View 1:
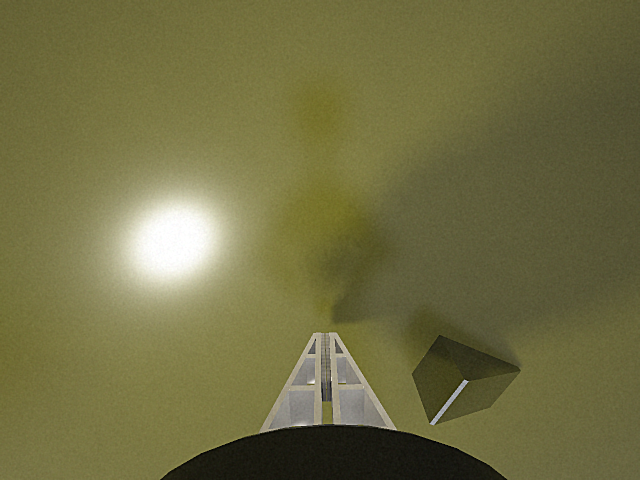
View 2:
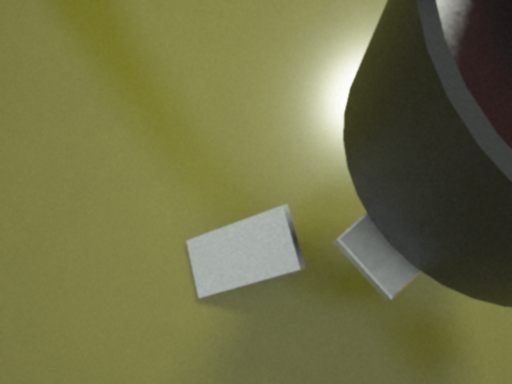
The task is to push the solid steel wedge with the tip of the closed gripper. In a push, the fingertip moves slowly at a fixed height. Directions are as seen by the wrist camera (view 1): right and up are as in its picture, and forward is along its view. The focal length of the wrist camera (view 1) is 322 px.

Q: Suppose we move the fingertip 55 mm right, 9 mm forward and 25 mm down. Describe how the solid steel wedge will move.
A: It slides, and turns counterclockwise by about 25° (seen from above).
